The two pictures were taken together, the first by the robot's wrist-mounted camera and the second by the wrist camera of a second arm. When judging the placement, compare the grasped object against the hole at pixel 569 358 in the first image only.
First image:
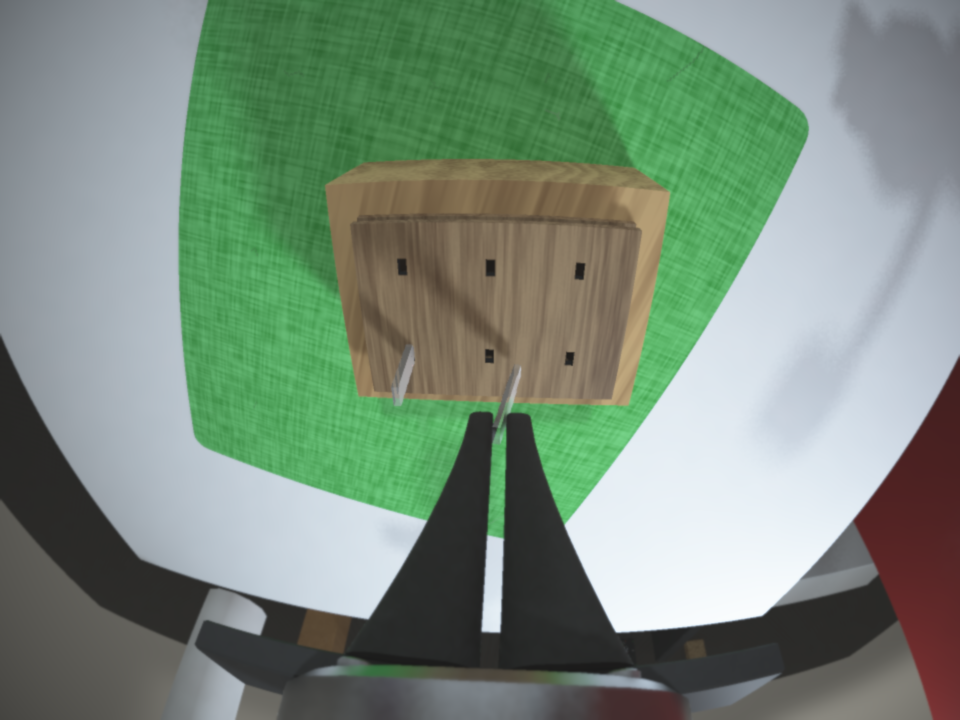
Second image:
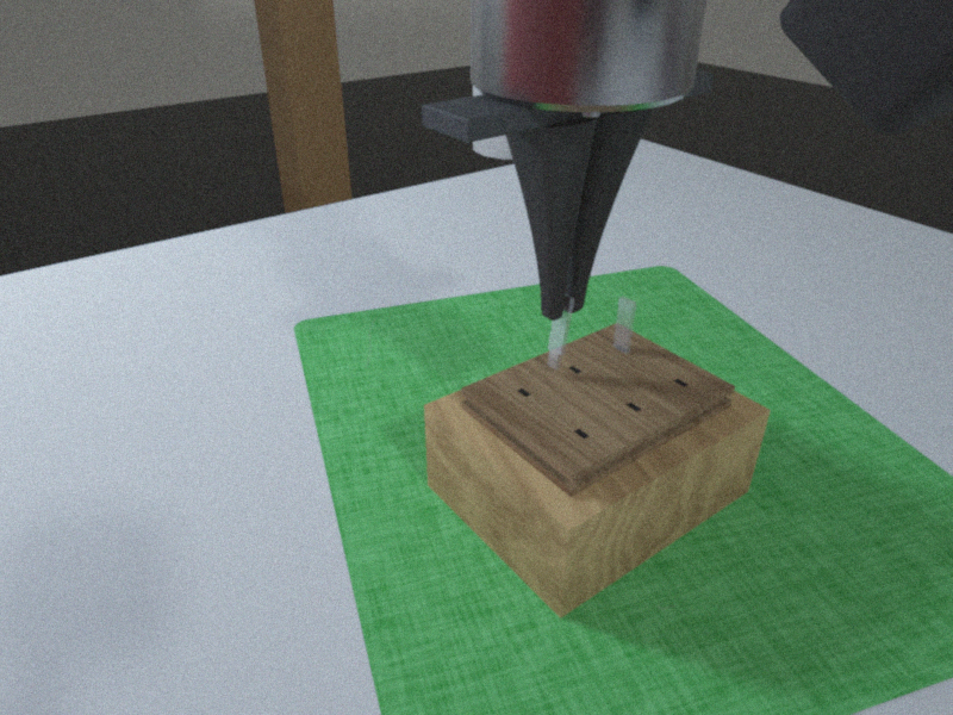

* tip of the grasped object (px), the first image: (517, 370)
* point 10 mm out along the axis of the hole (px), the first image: (573, 378)
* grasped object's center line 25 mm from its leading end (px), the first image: (498, 428)
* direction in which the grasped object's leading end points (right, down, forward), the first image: [0.26, -0.60, 0.76]
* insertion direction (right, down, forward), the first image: [0.06, -0.56, 0.83]
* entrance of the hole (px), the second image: (524, 392)
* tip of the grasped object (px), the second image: (553, 367)
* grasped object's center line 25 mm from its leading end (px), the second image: (564, 302)
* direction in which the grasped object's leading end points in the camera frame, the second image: [-0.12, 0.92, 0.36]
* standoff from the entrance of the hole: 3.2 mm
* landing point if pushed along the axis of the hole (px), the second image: (552, 374)
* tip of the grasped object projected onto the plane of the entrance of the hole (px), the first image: (517, 364)

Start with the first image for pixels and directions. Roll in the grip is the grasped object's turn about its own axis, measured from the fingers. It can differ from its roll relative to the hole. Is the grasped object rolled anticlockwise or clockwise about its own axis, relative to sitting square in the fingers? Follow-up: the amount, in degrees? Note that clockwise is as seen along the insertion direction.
0 deg

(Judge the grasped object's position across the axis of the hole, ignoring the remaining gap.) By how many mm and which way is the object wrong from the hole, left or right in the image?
16.2 mm left

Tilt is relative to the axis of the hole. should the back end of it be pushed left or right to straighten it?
right

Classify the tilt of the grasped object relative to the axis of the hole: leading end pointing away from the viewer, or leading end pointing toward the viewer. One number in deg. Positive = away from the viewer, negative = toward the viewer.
-2

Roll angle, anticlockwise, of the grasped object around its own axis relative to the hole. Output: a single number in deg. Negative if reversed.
0

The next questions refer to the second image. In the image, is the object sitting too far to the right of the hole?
Yes

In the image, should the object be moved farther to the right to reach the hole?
No
